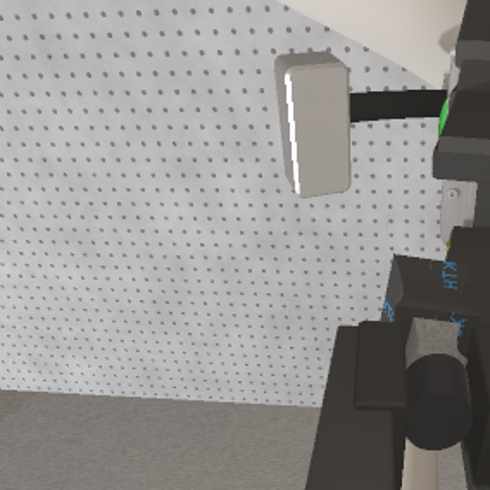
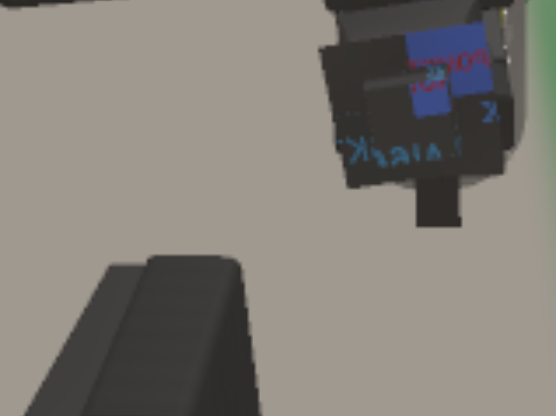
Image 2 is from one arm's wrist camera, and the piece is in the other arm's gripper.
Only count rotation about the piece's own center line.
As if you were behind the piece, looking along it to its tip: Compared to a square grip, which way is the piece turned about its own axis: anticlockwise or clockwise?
Clockwise
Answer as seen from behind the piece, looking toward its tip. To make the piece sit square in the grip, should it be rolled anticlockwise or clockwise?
Anticlockwise
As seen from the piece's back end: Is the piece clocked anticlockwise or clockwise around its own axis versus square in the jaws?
Clockwise
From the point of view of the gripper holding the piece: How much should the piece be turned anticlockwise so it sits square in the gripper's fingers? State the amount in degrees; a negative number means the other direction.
7.4
